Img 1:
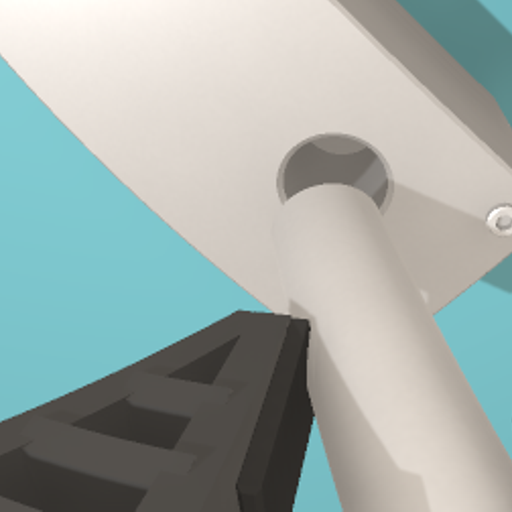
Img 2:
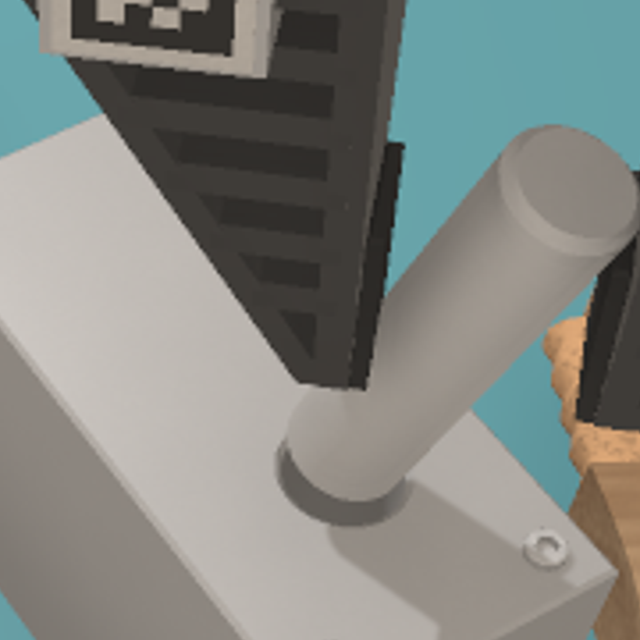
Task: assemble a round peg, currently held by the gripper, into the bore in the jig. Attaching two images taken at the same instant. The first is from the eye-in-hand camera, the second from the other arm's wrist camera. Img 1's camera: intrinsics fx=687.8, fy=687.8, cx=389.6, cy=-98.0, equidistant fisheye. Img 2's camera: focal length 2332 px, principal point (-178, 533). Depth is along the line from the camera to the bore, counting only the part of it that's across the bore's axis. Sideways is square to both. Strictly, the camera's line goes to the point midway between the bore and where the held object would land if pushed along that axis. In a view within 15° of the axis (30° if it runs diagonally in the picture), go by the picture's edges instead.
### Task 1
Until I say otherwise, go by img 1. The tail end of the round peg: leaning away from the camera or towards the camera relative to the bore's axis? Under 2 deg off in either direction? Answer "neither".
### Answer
Away

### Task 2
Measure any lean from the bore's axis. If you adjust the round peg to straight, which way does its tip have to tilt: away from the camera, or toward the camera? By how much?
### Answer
Away from the camera, 4 degrees

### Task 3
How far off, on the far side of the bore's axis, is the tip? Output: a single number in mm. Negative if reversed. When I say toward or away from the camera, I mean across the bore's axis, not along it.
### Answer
+2.2

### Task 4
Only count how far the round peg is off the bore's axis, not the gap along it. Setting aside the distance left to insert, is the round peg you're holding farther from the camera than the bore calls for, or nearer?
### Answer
Farther

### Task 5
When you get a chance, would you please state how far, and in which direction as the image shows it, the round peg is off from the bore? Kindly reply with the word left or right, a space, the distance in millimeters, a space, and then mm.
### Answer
left 0.7 mm

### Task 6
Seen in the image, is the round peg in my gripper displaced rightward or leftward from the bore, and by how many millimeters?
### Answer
Leftward, 0.7 mm

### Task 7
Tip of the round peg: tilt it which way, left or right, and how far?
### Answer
14° to the right
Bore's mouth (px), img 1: (335, 186)
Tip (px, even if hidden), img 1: (325, 225)
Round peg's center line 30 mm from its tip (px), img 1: (396, 414)
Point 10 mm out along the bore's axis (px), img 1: (331, 224)
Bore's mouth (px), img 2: (344, 470)
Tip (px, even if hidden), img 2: (342, 448)
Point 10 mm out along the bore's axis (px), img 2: (361, 414)
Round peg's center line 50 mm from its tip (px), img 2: (574, 185)
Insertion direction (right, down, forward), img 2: [0.02, 0.55, 0.83]
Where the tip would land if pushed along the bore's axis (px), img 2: (332, 484)
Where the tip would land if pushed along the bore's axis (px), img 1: (327, 200)

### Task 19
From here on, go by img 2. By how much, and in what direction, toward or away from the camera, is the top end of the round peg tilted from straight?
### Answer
4° toward the camera

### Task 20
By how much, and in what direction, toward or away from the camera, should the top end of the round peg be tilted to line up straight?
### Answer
4° away from the camera

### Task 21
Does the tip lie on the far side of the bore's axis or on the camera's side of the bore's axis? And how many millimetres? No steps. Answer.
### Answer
Camera's side, 2.2 mm

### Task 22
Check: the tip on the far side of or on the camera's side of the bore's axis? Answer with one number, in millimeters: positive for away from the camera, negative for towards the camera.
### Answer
-2.2

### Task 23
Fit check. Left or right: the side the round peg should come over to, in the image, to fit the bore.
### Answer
Right

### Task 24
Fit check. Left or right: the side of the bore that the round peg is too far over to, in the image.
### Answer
Left
